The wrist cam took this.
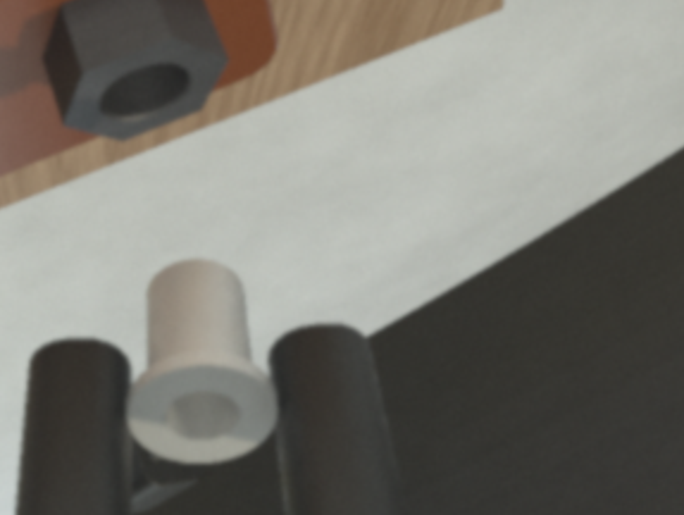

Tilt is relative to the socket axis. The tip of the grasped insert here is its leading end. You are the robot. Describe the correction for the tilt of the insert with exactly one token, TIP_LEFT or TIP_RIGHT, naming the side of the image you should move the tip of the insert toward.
TIP_LEFT

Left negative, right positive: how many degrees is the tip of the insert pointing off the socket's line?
10.9°

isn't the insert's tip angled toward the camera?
no

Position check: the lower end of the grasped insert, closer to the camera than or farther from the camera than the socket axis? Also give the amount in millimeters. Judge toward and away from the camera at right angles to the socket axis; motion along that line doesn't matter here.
0.5 mm closer

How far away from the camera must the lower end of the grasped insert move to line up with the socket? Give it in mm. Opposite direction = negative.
0.5

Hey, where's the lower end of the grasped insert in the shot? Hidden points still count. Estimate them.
(195, 296)

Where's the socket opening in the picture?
(145, 93)

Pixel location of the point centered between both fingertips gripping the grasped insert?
(199, 359)

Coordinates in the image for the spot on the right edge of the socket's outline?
(189, 77)

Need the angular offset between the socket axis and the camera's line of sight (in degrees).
59.8

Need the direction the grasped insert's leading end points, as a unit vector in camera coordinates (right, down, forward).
[-0.06, -0.54, 0.84]

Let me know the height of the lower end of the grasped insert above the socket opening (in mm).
28.1

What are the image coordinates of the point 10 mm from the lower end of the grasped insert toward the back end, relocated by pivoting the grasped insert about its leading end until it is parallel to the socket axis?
(224, 374)

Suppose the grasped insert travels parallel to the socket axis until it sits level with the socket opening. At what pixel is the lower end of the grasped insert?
(124, 98)

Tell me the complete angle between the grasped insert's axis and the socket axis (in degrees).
31.2
